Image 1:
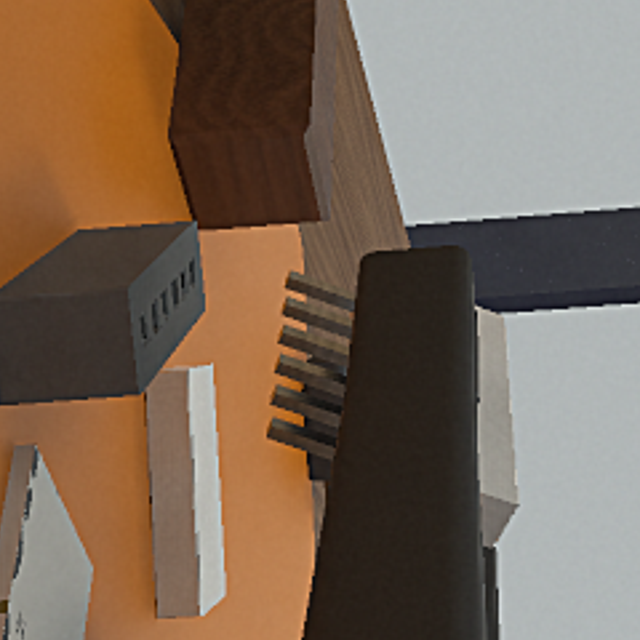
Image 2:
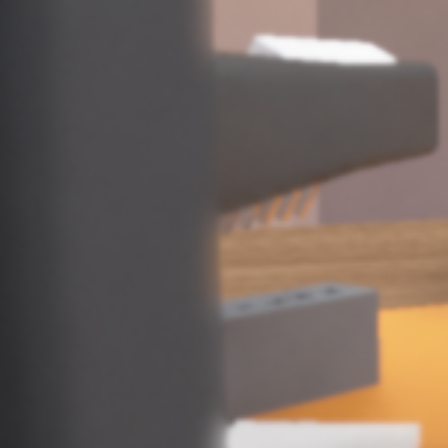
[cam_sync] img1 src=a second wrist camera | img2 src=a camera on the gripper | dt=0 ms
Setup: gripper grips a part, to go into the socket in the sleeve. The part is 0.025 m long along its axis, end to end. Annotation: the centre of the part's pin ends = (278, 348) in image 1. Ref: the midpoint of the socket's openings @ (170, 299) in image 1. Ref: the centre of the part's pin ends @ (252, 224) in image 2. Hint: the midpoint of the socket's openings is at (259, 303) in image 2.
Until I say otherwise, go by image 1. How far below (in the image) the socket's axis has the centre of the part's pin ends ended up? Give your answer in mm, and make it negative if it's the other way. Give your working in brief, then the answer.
Leading end at (278, 348), socket at (170, 299)
Gap along the axis ≈ 11.7 mm
Pushed straight in, it lands at (166, 356)
Its miss has a component of 56.7 px toward the bottom of the picture
Scale that way ≈ 9.63 px/mm
Offset = 56.7 / 9.63 = 5.9 mm
Final answer: 5.9
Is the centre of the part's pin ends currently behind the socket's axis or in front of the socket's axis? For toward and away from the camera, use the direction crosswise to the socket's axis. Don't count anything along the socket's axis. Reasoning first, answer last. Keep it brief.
Image 1: leading end at (278, 348), socket at (170, 299)
Image 2: leading end at (252, 224), socket at (259, 303)
Let g be the gap along the axis, d the offset away from image 1's camera, and s the offset downward in image 1
s ≈ 5.9 mm
In image 1 it looks 10.7 mm out along the axis: 0.98 g + 0.21 d = 10.7
In image 2 it looks -0.5 mm across the axis (right is positive): 0.9 d + 0.43 s = -0.5
Solving: g = 11.6 mm, d = -3.4 mm
Final answer: In front
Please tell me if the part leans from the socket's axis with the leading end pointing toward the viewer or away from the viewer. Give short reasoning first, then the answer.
If it were straight, the part would be seen about 81° from end-on
It's seen about 99° from end-on
Its back end leans 99 - 81 = 18° away from the viewer, so its leading end points toward the viewer
Final answer: Toward
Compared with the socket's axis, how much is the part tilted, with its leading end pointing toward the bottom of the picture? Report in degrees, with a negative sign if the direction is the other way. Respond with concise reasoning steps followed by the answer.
Leading end at (278, 348)
20 mm back along its center line: (455, 409)
If it were straight, that would be at (471, 333)
The difference has a component of 76.8 px toward the bottom of the picture
At about 9.73 px/mm, that's 76.8 / 9.73 = 7.9 mm
Its back end leans asin(7.9 / 20) = 23° that way, so its leading end points toward the top of the picture
Final answer: -23
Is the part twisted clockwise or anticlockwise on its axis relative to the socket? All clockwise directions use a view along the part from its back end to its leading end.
Anticlockwise
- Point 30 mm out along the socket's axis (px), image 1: (452, 277)
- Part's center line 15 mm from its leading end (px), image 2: (301, 123)
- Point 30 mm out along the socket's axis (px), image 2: (252, 82)
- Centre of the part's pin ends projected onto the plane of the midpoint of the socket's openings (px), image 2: (255, 312)
